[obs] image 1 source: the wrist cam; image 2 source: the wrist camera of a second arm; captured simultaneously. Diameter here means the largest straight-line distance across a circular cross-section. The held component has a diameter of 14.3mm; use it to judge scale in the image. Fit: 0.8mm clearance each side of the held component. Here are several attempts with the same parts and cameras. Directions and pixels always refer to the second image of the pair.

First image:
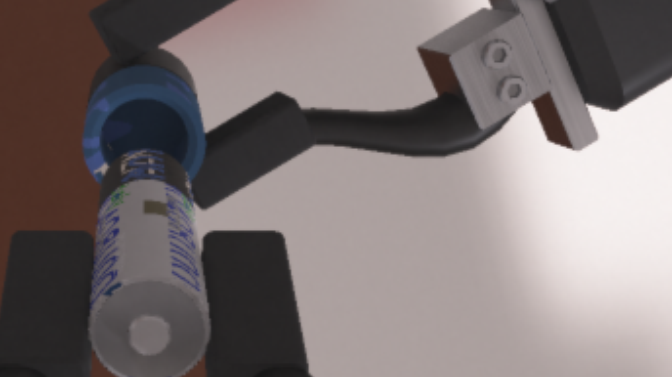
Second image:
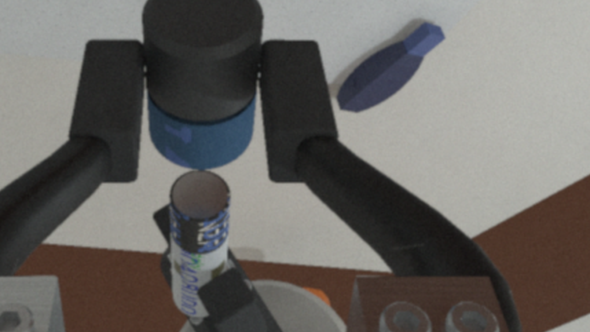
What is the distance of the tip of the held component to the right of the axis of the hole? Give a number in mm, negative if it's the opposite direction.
0.0
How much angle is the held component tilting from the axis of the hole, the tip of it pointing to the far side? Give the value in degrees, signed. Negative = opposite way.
0
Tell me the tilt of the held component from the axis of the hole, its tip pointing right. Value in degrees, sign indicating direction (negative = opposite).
0
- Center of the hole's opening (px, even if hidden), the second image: [201, 126]
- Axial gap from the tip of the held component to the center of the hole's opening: 25.9 mm

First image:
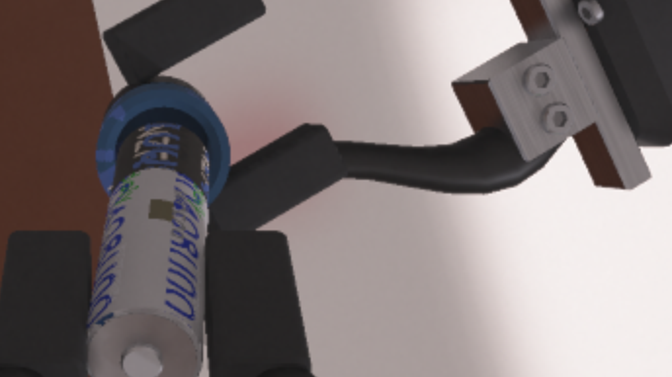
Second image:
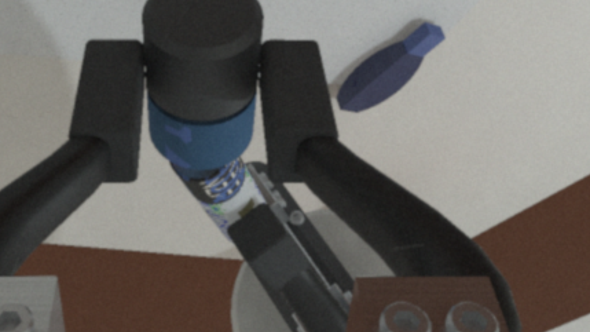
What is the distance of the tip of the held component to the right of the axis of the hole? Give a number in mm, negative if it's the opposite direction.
-0.3
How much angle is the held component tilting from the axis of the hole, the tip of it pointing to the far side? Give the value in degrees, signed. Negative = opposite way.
-13
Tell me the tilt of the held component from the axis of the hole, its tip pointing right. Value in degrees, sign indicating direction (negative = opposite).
-15
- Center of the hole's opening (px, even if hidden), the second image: [201, 126]
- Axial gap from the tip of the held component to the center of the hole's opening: 8.6 mm

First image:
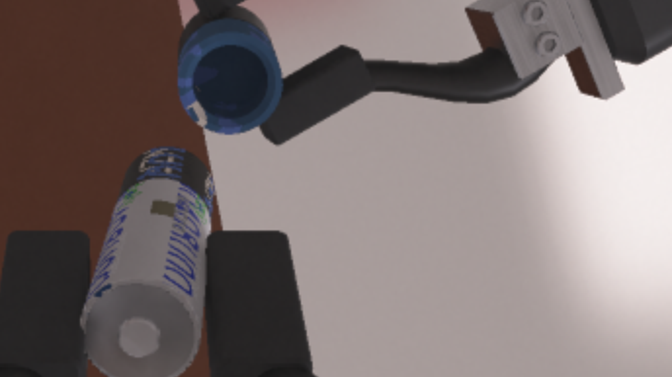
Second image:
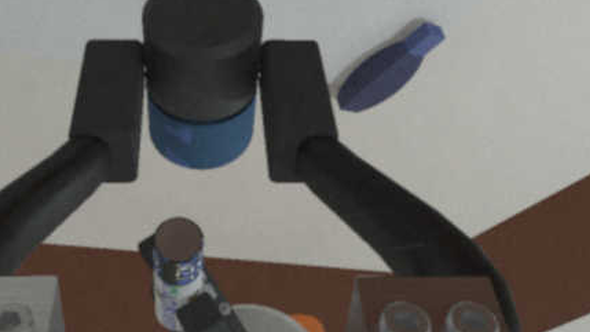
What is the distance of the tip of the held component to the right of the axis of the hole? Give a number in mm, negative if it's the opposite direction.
-5.5
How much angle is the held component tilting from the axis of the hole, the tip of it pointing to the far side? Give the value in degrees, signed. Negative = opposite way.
-3
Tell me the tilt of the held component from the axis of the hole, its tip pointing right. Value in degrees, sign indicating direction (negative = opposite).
1
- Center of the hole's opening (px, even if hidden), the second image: [201, 126]
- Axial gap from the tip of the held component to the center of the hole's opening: 66.0 mm

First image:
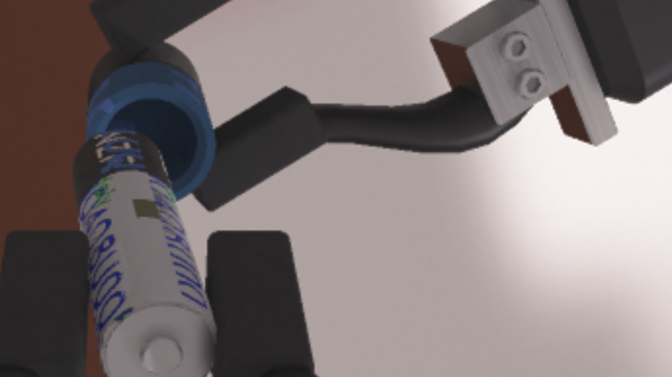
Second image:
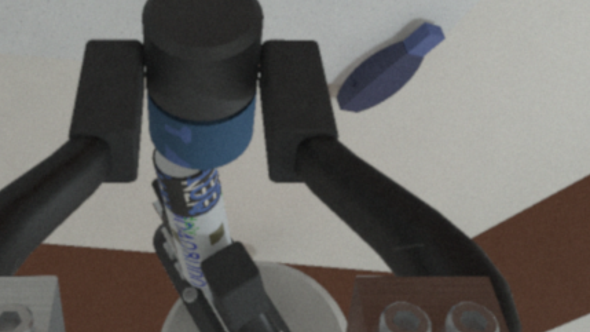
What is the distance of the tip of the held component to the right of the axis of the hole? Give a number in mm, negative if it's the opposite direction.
-3.9
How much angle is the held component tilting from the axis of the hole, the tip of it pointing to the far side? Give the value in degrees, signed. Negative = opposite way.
2
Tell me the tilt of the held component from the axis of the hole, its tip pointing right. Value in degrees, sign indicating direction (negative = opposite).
-8
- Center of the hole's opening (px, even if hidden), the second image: [201, 126]
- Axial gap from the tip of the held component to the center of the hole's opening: 15.8 mm
